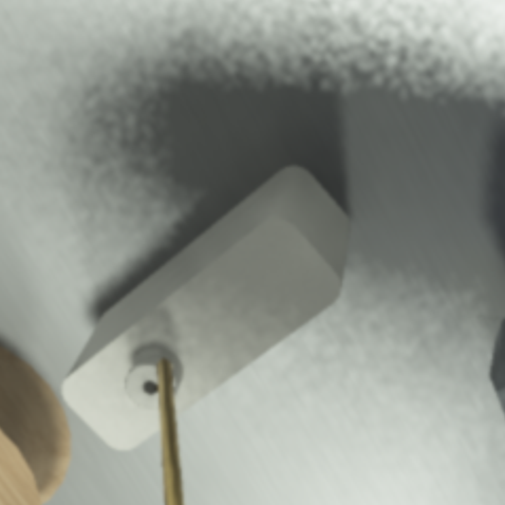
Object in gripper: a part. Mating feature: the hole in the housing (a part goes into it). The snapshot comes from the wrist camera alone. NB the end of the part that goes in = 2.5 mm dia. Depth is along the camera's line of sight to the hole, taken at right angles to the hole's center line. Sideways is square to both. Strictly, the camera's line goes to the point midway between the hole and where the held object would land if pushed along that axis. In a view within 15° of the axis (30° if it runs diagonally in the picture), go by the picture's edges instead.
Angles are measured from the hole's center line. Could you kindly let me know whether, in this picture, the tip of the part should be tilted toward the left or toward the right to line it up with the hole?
The tip should be tilted toward the right.
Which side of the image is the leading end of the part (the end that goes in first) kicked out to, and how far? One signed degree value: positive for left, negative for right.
10°
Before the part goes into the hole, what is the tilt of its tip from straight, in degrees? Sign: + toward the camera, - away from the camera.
-10°
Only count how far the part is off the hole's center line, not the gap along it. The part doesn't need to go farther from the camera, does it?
Yes, it does.
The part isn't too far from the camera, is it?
No, it isn't.
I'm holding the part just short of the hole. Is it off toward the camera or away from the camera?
It's off toward the camera.
